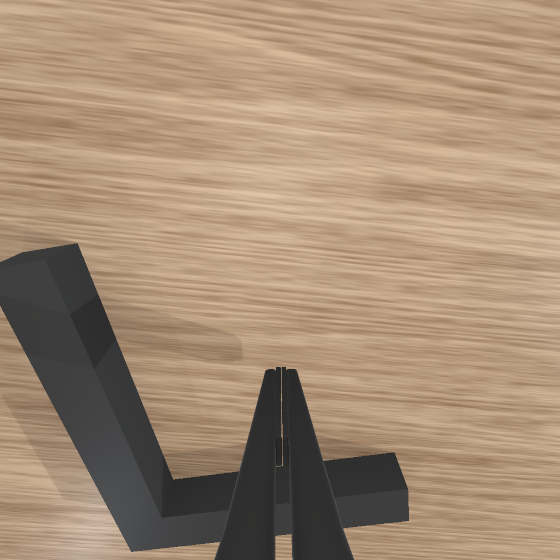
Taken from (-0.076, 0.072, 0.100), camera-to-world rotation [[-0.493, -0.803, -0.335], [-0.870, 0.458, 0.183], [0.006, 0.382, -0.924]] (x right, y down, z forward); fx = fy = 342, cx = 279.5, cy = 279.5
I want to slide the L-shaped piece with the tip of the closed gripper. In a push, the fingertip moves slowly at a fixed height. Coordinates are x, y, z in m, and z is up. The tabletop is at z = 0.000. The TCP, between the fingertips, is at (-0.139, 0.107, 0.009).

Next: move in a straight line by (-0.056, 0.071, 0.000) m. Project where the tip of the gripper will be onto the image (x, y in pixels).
(199, 541)

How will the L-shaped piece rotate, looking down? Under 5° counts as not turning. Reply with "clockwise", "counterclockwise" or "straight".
clockwise

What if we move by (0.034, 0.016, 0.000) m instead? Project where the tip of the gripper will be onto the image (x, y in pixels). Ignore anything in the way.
(178, 321)

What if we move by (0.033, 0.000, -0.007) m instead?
(229, 291)
